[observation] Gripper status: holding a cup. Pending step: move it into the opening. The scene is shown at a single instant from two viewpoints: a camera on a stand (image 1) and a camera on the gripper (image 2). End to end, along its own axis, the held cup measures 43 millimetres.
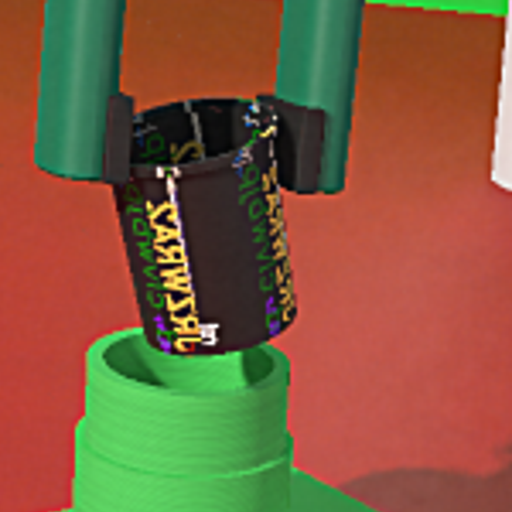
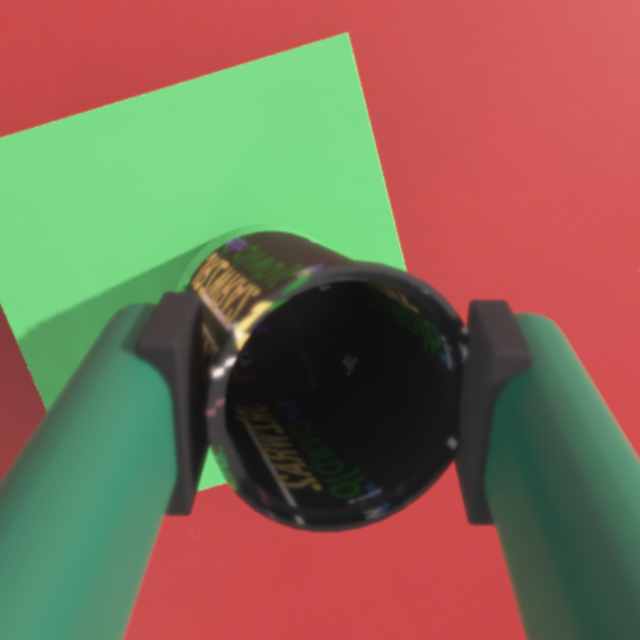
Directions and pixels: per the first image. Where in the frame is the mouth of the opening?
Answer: (189, 359)
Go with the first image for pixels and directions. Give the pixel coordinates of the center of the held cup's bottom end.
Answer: (220, 322)
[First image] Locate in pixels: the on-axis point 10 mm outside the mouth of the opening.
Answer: (191, 317)
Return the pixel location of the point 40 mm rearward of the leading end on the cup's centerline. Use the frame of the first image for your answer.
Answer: (189, 146)
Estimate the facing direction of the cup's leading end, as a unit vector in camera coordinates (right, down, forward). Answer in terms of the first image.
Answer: [0.15, 0.83, 0.54]
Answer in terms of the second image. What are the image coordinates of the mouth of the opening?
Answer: (269, 381)
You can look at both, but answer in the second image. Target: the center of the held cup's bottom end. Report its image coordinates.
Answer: (269, 322)
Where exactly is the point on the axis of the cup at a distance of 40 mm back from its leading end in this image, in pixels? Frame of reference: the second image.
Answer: (341, 396)
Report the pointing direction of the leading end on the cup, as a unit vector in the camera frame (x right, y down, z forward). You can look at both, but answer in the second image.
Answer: [-0.30, -0.32, 0.90]
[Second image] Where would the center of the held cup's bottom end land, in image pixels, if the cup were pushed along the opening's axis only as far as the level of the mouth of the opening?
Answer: (268, 303)
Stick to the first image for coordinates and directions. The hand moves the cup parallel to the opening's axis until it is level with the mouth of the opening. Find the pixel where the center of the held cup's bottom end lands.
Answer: (216, 386)
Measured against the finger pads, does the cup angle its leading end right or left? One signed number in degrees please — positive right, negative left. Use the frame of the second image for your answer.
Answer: -19
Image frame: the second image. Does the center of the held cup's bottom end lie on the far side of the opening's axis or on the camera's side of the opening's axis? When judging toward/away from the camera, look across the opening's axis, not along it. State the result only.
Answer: Camera's side
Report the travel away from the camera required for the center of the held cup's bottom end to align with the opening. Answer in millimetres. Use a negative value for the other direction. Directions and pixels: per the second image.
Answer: 17
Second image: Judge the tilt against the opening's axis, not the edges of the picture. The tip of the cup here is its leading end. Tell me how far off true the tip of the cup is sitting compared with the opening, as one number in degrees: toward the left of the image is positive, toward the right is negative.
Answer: 13°
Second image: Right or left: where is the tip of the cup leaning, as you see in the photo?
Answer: left
